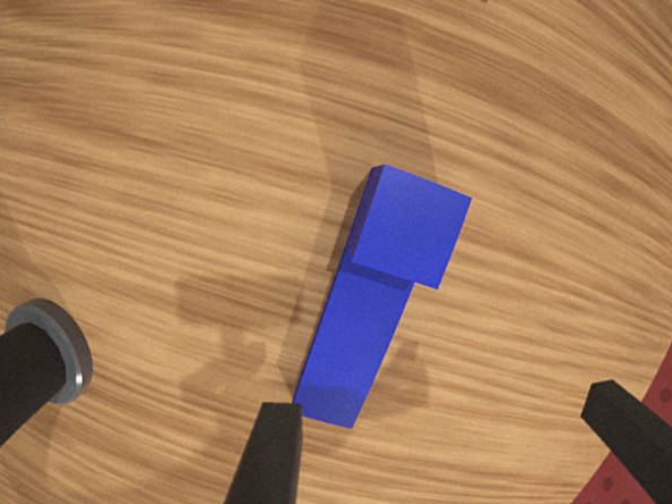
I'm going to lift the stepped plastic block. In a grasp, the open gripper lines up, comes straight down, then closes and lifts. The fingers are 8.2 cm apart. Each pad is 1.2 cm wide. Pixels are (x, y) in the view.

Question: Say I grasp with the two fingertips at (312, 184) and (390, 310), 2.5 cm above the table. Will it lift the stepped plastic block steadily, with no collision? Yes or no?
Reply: No
